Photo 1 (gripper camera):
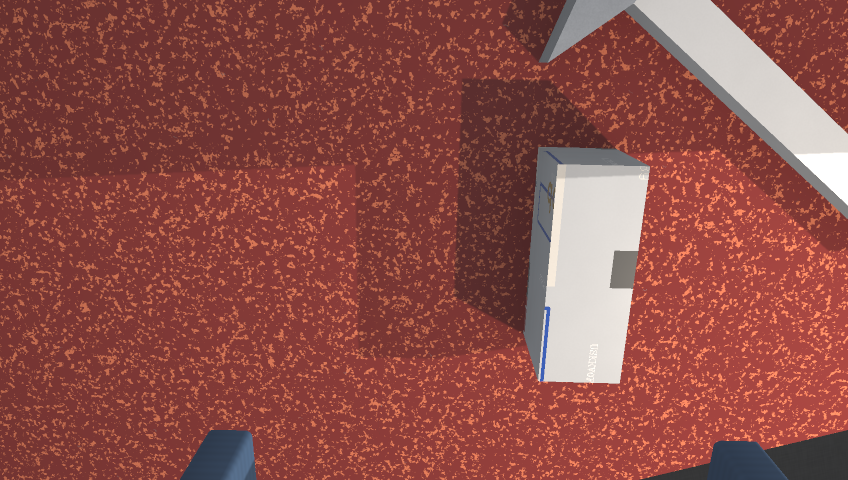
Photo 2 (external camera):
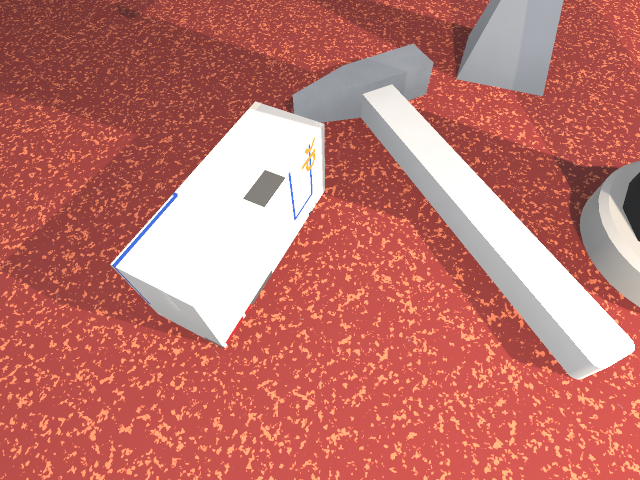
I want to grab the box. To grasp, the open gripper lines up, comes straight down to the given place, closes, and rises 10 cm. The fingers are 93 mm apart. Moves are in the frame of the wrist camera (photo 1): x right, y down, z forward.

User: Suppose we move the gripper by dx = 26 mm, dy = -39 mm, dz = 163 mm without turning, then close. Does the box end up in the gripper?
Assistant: No

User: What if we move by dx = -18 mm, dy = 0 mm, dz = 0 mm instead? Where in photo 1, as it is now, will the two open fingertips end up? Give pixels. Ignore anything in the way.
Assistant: (168, 468) and (616, 478)

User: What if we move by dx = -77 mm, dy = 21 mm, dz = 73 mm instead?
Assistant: (90, 444) and (366, 450)

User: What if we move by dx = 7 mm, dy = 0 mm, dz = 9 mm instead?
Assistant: (298, 453) and (719, 462)

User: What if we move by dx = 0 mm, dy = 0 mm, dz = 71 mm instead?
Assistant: (318, 383) and (600, 389)

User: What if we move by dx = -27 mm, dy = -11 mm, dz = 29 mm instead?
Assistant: (186, 381) and (546, 388)
